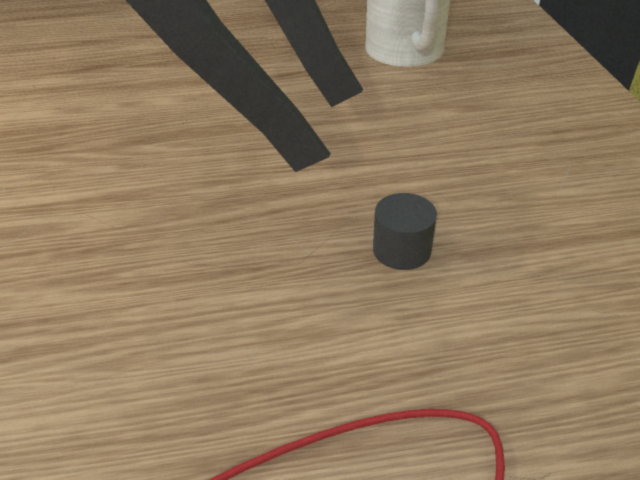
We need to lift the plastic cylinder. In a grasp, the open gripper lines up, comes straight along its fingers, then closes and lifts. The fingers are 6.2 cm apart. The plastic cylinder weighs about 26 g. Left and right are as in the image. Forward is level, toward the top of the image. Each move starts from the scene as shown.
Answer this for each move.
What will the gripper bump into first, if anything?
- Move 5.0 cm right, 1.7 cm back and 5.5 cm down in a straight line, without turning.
Nothing
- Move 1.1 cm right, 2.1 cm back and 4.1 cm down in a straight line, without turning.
Nothing
